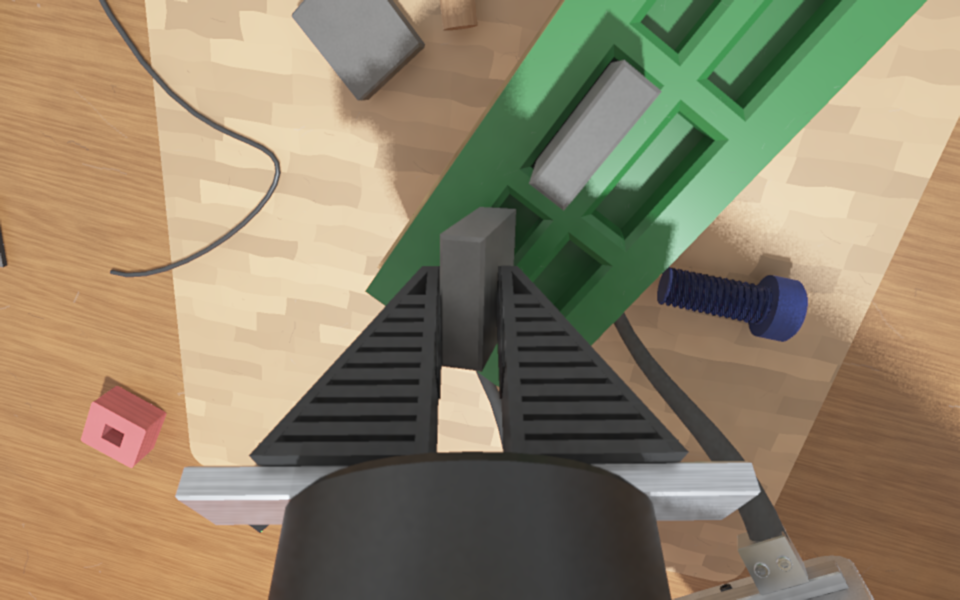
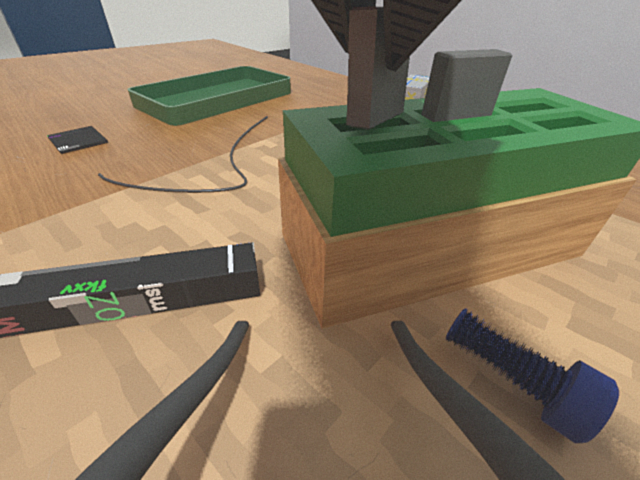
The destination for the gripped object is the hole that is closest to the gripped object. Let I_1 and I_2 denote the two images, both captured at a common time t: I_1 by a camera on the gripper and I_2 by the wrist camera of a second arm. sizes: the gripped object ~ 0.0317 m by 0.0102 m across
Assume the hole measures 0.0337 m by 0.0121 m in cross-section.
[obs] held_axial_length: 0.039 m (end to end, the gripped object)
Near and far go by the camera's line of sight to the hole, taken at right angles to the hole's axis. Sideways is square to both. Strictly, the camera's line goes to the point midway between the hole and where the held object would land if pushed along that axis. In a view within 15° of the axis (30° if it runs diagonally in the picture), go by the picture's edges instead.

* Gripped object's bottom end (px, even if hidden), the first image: (496, 262)
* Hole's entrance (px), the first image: (490, 253)
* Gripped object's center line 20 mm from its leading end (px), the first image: (480, 282)
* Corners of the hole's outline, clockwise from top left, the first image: (508, 195), (543, 221), (473, 307), (441, 283)
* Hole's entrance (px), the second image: (374, 120)
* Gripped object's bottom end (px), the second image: (376, 120)
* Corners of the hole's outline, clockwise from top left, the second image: (332, 119), (401, 112), (415, 122), (343, 130)
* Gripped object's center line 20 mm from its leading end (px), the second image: (380, 66)
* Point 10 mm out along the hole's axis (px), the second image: (377, 96)
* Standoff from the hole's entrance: 1.4 mm
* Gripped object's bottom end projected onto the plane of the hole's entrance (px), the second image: (376, 123)
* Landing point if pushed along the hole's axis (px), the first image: (497, 261)

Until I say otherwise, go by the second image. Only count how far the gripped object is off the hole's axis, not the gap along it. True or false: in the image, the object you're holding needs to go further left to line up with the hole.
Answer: True

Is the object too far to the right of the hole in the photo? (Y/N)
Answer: Y

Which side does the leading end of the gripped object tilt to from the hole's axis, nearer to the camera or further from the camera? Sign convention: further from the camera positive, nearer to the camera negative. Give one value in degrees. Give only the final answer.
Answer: -5

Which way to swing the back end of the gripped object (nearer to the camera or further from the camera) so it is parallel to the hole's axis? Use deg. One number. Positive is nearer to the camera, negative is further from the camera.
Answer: 5

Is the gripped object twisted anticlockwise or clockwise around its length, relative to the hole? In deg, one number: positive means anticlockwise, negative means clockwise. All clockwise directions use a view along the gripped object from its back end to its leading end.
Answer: 35

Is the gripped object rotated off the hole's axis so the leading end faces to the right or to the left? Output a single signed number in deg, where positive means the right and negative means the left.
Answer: 3

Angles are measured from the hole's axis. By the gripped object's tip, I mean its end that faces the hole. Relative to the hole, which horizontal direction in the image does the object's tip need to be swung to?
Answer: Left

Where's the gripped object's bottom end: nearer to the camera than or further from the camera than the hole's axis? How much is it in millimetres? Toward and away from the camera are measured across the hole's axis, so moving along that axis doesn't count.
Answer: Nearer, 2.8 mm

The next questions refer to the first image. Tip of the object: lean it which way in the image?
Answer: Left

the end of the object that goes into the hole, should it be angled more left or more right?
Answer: left
